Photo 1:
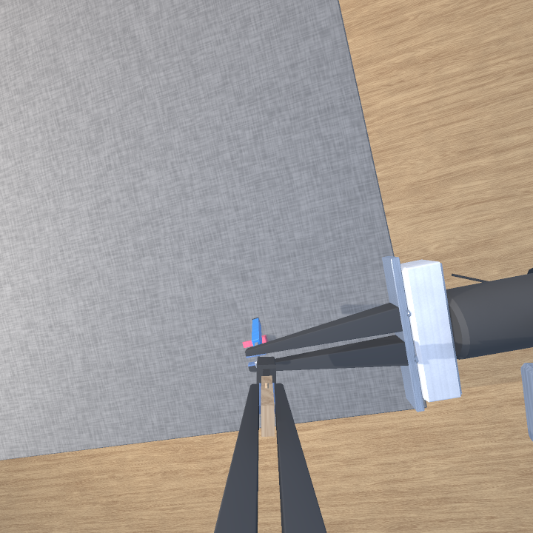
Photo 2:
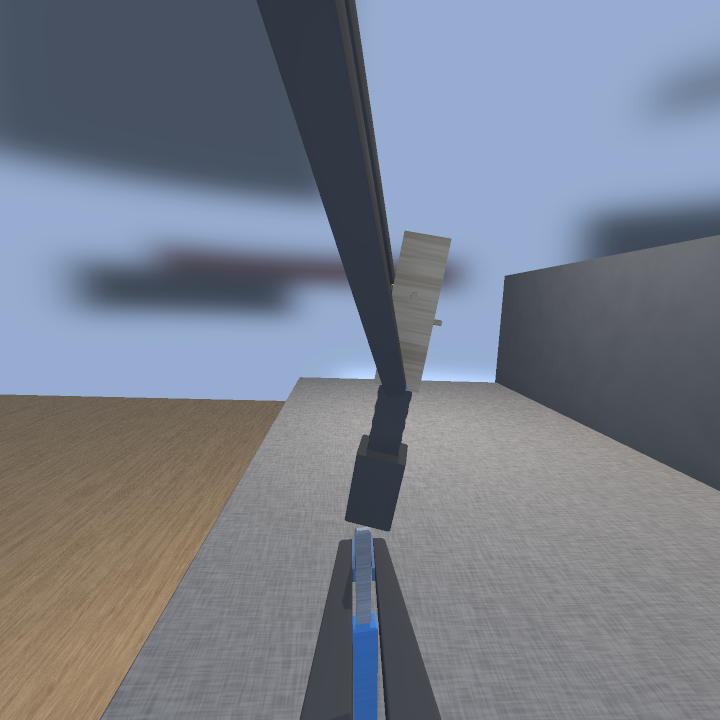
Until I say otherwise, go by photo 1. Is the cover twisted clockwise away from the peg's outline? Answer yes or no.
Yes
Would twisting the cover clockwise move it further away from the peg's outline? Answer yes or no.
Yes
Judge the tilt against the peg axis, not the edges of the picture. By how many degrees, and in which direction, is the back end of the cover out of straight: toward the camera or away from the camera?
10°, toward the camera
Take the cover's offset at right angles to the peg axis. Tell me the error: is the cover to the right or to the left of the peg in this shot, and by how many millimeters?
To the right, 6.0 millimeters
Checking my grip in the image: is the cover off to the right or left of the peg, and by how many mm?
Right, 6.0 mm
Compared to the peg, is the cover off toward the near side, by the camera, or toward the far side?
Toward the near side, 3.2 mm.
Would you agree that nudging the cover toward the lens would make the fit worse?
Yes
